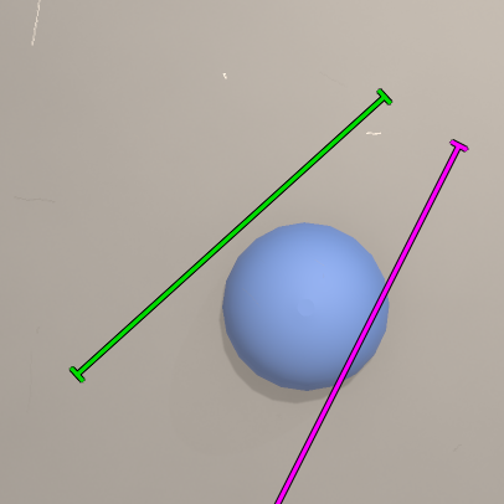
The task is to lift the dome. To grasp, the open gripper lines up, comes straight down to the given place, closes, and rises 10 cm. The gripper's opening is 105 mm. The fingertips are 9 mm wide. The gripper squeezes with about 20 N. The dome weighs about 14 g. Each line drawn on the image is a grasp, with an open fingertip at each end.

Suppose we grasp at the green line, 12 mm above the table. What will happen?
The fingers miss it, and close on air.
